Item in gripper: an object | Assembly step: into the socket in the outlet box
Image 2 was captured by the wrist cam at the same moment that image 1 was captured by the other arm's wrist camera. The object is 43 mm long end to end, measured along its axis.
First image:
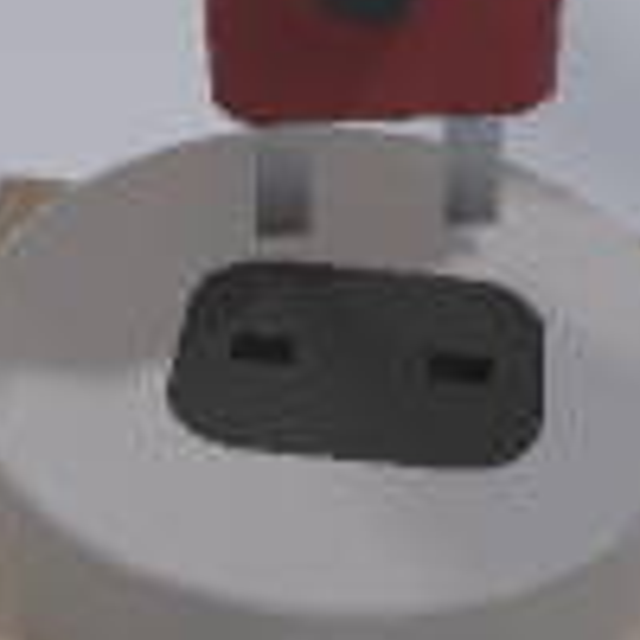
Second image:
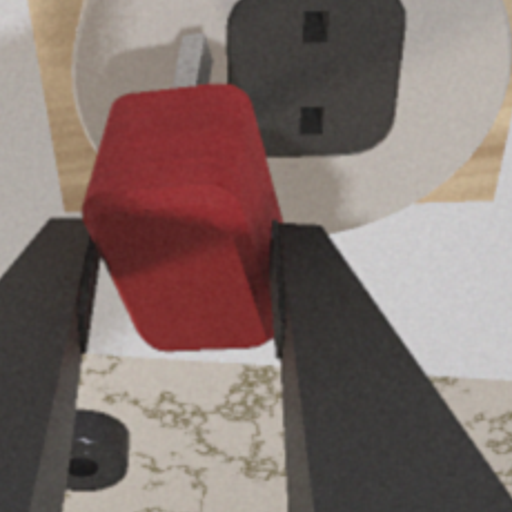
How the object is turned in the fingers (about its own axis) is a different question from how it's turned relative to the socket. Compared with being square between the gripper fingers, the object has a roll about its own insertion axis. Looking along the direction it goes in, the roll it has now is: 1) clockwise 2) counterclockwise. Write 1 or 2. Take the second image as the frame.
2

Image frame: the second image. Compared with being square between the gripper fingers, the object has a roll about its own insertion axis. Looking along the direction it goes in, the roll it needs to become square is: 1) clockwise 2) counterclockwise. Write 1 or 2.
1

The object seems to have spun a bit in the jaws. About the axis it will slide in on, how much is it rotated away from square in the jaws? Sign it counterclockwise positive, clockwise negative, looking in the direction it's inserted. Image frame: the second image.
15.2°

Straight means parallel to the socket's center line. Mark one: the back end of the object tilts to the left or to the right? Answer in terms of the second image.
left

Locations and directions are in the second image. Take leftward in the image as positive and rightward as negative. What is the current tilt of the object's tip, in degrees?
-6.9°

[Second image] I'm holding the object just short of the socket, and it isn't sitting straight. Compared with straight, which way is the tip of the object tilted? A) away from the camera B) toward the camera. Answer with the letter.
B

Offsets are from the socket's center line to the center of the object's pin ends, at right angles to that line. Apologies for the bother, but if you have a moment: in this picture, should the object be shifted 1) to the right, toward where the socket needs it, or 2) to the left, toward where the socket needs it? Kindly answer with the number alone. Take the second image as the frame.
1

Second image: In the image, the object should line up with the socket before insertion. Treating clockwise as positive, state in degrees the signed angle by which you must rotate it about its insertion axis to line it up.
+11.6°
